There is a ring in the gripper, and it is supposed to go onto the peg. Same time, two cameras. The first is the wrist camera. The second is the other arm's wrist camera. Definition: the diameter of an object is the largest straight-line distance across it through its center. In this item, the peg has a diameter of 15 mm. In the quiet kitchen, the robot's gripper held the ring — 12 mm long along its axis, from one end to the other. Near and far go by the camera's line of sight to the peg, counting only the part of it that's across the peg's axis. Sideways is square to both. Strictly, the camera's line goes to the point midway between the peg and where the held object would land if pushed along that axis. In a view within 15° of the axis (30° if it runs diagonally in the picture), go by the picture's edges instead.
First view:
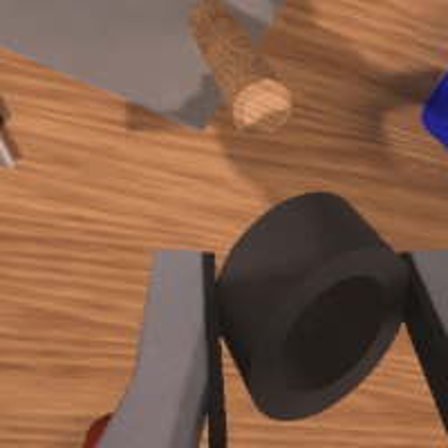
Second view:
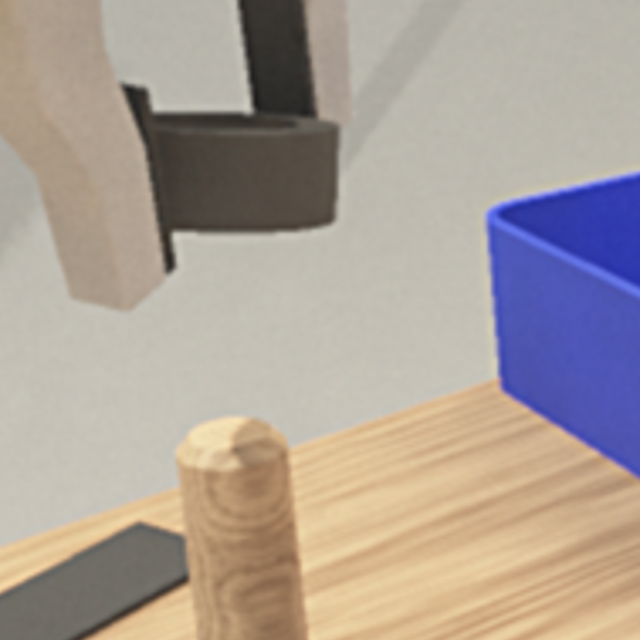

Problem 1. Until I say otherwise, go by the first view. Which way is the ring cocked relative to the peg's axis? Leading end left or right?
left

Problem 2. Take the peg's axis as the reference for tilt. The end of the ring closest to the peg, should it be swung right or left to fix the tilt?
It should be swung right.

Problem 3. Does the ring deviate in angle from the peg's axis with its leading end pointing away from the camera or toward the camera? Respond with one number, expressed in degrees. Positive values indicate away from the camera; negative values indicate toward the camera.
-6

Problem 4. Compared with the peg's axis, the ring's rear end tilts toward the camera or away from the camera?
away

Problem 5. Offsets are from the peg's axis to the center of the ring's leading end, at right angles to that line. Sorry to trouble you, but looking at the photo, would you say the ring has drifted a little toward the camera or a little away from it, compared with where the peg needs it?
away
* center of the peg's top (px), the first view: (265, 113)
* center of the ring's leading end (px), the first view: (289, 268)
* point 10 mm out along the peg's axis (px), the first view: (281, 140)
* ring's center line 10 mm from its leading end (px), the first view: (326, 322)
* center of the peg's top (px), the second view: (230, 433)
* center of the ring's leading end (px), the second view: (214, 217)
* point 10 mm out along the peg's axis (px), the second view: (222, 362)
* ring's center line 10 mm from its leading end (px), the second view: (217, 138)
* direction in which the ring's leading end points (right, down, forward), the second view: [-0.03, 1.00, 0.07]
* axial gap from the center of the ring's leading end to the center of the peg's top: 0.0333 m
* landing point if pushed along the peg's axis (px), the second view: (241, 462)
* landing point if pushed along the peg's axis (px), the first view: (233, 144)
